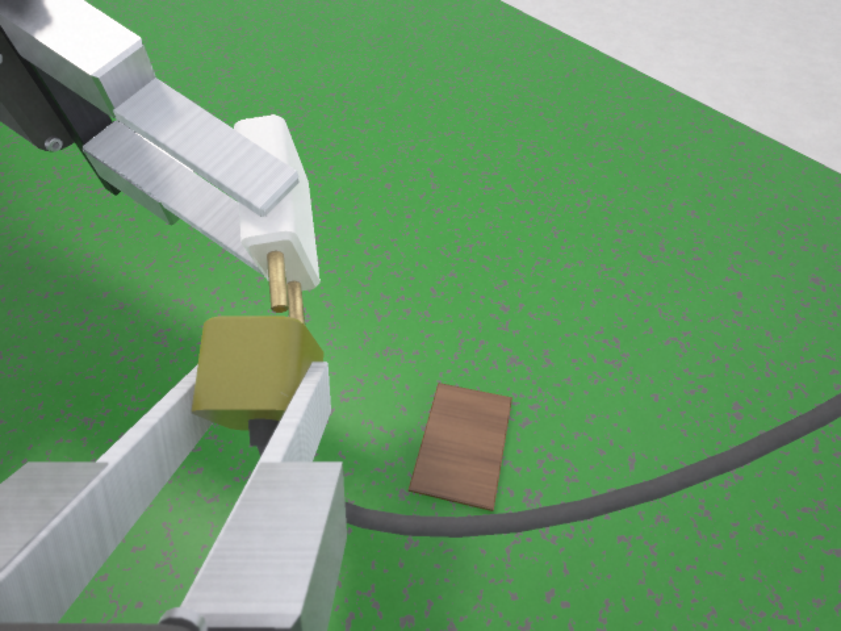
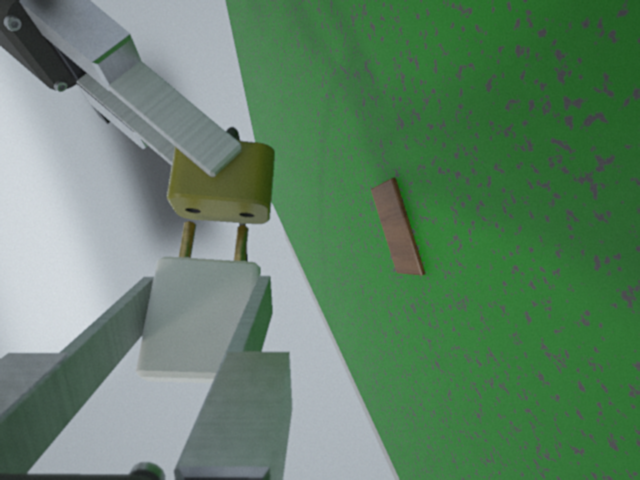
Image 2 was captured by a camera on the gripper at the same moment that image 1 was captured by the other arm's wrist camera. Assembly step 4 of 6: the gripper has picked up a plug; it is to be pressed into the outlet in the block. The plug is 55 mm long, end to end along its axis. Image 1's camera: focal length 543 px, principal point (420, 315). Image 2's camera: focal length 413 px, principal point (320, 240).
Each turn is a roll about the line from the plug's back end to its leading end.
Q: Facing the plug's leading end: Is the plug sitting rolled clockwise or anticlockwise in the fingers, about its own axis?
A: Anticlockwise
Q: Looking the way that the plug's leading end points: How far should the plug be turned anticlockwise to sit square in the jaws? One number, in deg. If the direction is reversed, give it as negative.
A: +9.8
